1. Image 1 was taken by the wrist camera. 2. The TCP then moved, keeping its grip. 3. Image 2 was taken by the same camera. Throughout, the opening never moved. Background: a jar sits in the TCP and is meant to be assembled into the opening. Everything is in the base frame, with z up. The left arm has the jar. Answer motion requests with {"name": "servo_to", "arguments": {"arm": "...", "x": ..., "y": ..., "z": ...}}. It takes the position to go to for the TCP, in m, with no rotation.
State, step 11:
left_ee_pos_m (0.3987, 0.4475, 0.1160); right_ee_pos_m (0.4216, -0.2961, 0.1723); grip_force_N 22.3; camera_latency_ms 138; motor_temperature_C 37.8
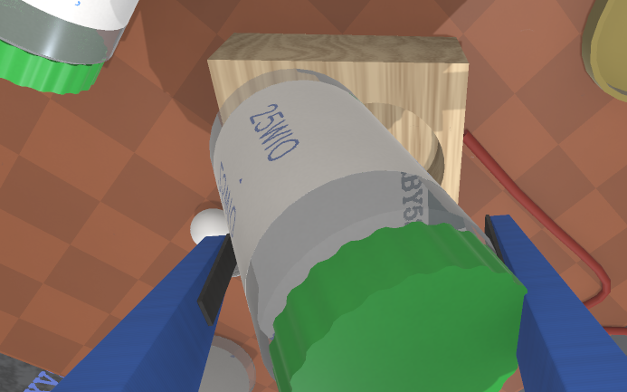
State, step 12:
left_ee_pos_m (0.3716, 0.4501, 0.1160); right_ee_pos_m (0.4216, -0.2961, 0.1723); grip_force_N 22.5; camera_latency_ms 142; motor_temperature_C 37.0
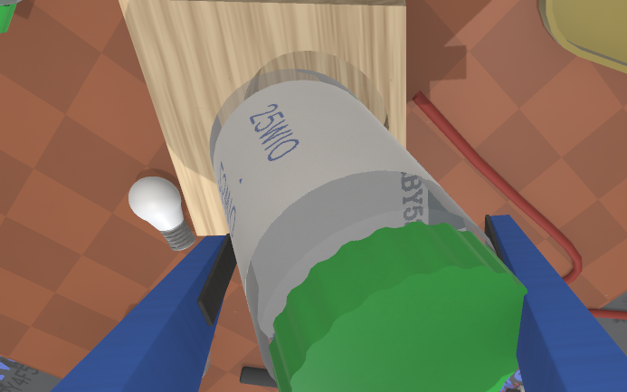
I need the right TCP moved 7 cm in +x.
{"name": "servo_to", "arguments": {"arm": "right", "x": 0.4916, "y": -0.2961, "z": 0.1723}}
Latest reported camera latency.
142 ms
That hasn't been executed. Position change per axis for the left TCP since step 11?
(-0.0271, 0.0026, 0.0000)
